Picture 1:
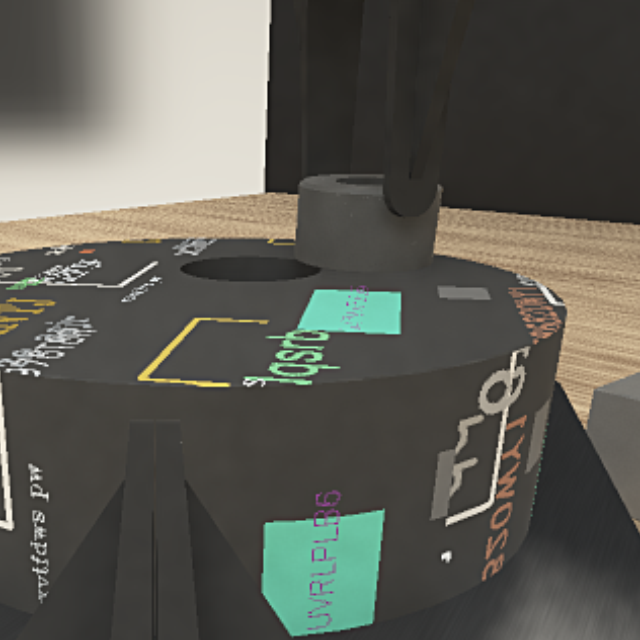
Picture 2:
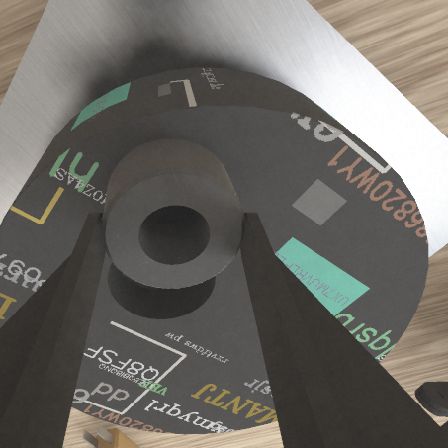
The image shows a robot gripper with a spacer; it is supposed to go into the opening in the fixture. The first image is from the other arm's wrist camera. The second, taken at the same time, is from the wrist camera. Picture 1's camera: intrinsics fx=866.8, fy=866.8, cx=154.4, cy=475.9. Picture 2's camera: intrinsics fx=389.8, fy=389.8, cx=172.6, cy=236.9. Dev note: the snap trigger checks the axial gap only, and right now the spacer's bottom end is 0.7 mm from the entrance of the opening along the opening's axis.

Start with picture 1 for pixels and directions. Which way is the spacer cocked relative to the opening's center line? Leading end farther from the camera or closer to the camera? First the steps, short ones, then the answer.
If it were straight, the spacer would be seen about 81° from end-on
It's seen about 79° from end-on
Its back end leans 81 - 79 = 2° closer to the camera, so its leading end points farther from the camera
=> farther
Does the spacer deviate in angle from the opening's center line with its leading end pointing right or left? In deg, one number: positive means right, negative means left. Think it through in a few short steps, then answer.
Leading end at (362, 257)
10 mm back along its center line: (366, 216)
If it were straight, that would be at (365, 216)
The difference has a component of 0.9 px right
At about 4.18 px/mm, that's 0.9 / 4.18 = 0.2 mm
Its back end leans asin(0.2 / 10) = 1° that way, so its leading end points left
=> -1
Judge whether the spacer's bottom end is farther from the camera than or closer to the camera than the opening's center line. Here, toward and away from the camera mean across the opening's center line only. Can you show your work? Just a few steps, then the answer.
Picture 1: leading end at (362, 257), opening at (250, 268)
Picture 2: leading end at (169, 198), opening at (161, 281)
Let g be the gap along the axis, d the offset away from picture 1's camera, and s the offset to the right in picture 1
s ≈ 27.0 mm
In picture 1 it looks 2.7 mm out along the axis: 0.98 g + 0.17 d - 0.01 s = 2.7
In picture 2 it looks 2.5 mm across the axis (right is positive): -0.87 d + 0.5 s = 2.5
Solving: g = 0.8 mm, d = 12.6 mm
=> farther
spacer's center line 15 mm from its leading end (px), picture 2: (173, 228)
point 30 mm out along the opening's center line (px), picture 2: (163, 359)
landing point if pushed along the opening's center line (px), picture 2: (169, 197)
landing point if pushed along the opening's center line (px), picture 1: (361, 260)
